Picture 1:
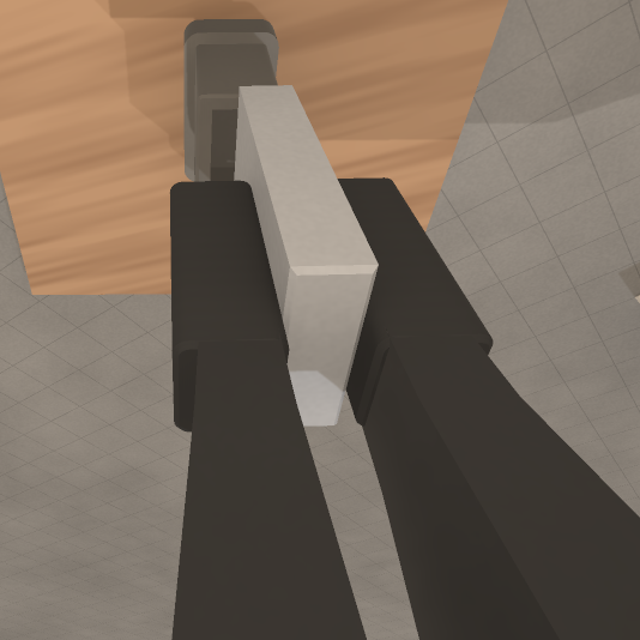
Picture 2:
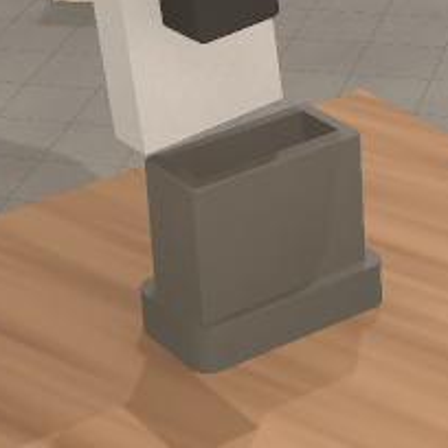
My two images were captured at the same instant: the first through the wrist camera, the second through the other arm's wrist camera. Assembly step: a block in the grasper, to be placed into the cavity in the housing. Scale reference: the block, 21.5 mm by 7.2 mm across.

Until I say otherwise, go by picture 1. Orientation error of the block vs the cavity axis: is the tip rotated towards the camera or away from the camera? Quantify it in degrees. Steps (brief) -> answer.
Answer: If it were straight, the block would be seen about 33° from end-on
It's seen about 30° from end-on
Its tail end leans 33 - 30 = 3° towards the camera, so its tip points away from the camera
Final answer: 3° away

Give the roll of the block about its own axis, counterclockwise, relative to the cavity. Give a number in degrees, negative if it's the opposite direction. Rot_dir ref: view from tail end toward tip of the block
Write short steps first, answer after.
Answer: Across its tip, its midline runs from (238, 154) to (280, 153)
Matched to the cavity, that would run from (238, 154) to (280, 153)
So it's rolled about 0°
Final answer: 0

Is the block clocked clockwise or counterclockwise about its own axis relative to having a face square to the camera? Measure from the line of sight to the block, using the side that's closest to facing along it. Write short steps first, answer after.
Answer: Across its tip, its midline runs from (238, 154) to (280, 153)
Square to the camera, that would run from (239, 160) to (279, 148)
So it's rolled about 18° clockwise
Final answer: clockwise

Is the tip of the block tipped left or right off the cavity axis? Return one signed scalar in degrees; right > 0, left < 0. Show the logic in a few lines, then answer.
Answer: Tip at (259, 154)
30 mm back along its center line: (298, 292)
If it were straight, that would be at (288, 305)
The difference has a component of 11.8 px right
At about 9.64 px/mm, that's 11.8 / 9.64 = 1.2 mm
Its tail end leans asin(1.2 / 30) = 2° that way, so its tip points left
Final answer: -2

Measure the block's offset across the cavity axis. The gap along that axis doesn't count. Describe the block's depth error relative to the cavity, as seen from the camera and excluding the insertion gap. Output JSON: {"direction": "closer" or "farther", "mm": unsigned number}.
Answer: {"direction": "closer", "mm": 5.2}

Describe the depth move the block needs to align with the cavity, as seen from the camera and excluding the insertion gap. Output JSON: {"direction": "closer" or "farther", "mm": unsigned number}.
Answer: {"direction": "farther", "mm": 5.2}

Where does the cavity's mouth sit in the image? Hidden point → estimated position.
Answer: (235, 172)

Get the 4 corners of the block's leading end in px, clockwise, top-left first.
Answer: (242, 88), (287, 87), (273, 211), (235, 211)

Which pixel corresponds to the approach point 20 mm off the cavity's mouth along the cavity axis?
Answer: (245, 257)

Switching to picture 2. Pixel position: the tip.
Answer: (200, 121)

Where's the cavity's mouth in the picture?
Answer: (252, 143)

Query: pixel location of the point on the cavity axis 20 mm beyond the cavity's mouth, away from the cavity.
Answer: (243, 2)

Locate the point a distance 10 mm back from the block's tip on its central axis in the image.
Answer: (190, 51)

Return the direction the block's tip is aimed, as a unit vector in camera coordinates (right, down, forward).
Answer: [0.16, 0.93, 0.33]

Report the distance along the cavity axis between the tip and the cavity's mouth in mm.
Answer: 4.1 mm

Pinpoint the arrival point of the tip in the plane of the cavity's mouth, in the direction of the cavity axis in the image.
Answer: (202, 149)

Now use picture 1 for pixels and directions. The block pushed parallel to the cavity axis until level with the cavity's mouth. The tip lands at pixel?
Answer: (256, 140)

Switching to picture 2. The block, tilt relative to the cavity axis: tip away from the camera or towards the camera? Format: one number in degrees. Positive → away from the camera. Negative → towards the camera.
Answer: 1
